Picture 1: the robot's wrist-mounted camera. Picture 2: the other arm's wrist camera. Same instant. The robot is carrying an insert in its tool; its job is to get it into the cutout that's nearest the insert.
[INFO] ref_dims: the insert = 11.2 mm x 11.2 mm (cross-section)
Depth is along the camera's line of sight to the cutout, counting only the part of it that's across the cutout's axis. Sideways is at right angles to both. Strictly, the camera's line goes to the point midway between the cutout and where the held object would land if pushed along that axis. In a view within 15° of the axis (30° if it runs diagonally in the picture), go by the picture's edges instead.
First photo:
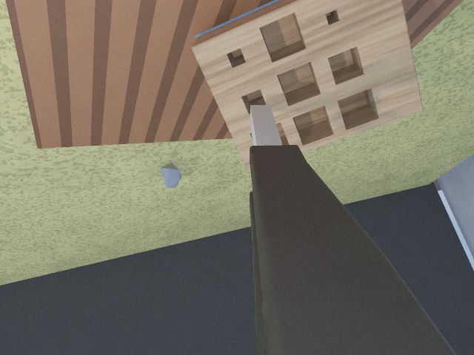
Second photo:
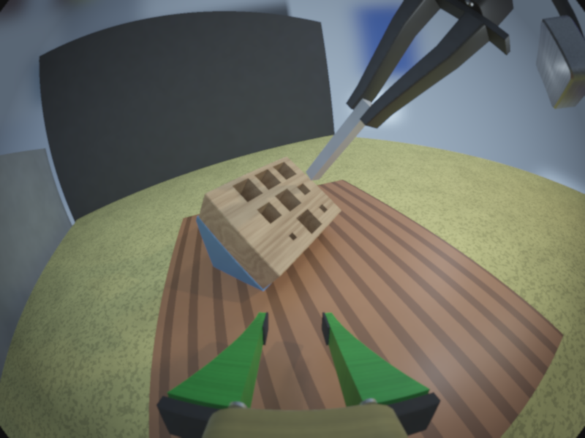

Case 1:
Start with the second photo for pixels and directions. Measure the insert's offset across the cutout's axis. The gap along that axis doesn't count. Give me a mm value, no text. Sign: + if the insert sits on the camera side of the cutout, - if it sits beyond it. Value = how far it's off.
2.4

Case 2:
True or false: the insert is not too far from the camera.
True

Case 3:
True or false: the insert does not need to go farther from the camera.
False

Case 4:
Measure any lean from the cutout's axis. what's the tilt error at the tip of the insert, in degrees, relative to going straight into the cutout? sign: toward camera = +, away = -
-3°

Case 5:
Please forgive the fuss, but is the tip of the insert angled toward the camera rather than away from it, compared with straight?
No

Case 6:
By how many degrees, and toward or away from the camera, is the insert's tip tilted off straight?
3 degrees, away from the camera.

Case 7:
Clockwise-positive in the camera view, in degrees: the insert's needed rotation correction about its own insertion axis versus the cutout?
-22°

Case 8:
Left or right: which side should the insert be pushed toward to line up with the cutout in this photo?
right
